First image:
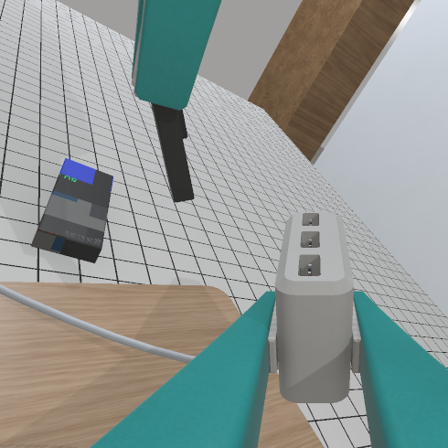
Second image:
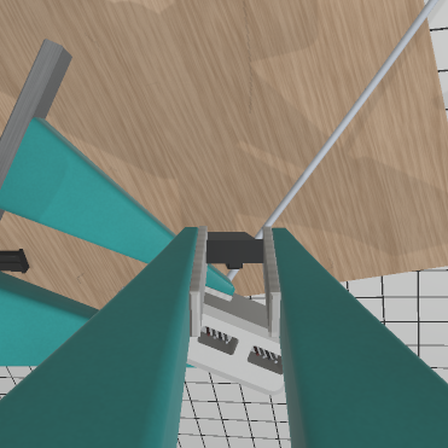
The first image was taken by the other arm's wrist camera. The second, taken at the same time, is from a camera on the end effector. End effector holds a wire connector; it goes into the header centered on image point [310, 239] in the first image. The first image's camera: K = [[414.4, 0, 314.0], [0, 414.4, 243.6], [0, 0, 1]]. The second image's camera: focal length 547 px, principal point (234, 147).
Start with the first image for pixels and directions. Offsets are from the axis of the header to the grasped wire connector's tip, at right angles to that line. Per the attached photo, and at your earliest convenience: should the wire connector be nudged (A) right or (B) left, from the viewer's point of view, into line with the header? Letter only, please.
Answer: A
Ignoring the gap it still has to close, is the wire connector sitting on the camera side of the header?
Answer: Yes
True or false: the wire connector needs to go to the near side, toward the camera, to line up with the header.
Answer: False
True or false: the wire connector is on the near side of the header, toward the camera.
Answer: True
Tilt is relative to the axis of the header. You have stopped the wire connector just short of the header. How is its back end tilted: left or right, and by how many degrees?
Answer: Left, 4°
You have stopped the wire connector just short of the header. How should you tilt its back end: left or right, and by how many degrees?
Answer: Right, 4°
